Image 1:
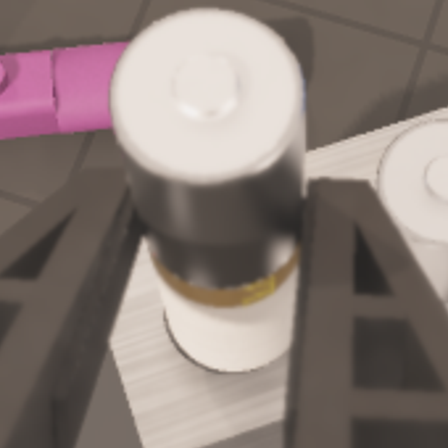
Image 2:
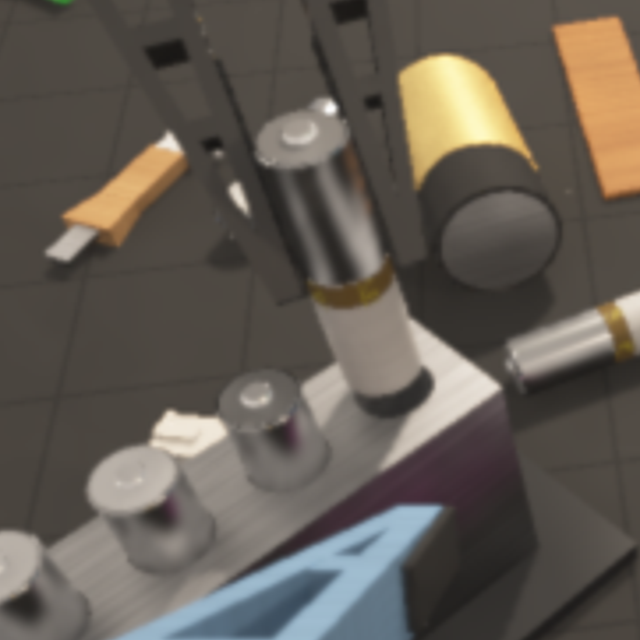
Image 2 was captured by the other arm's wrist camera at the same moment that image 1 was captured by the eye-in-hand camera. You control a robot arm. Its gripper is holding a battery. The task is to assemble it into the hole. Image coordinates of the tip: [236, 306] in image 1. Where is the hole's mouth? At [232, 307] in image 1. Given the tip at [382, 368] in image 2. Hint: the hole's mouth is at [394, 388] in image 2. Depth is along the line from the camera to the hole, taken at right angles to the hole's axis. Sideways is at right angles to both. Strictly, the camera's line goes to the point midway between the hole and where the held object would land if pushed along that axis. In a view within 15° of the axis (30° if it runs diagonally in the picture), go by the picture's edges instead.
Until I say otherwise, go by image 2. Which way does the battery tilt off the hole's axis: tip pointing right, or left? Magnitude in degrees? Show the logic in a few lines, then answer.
Tip at [382, 368]
50 mm back along its center line: [300, 136]
If it were straight, that would be at [302, 135]
The difference has a component of 2.4 px left
At about 6.85 px/mm, that's 2.4 / 6.85 = 0.4 mm
Its rear end leans asin(0.4 / 50) = 0° that way
=> 0°
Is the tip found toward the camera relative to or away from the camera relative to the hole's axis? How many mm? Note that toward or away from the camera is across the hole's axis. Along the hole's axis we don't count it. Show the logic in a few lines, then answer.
Image 2: tip at [382, 368], hole at [394, 388]
Image 1: tip at [236, 306], hole at [232, 307]
Let g be the gap along the axis, d the offset away from image 2's camera, and s the offset to the right in image 2
s ≈ -0.7 mm
In image 2 it looks 4.1 mm out along the axis: 0.72 g + 0.7 d = 4.1
In image 1 it looks 0.1 mm out along the axis: 0.31 g - 0.92 d + 0.24 s = 0.1
Solving: g = 4.5 mm, d = 1.2 mm
=> Away, 1.2 mm
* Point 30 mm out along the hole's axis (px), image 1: [214, 202]
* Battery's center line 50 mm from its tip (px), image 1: [206, 91]
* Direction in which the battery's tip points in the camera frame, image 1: [-0.03, 0.36, 0.93]
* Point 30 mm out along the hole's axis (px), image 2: [351, 263]
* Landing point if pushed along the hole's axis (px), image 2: [388, 384]
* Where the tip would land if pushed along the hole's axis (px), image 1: [238, 319]
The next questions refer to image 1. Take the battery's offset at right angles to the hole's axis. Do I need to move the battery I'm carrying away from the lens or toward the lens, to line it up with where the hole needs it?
I need to move it away from the lens.
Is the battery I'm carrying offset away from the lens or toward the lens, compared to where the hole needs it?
It's offset toward the lens.
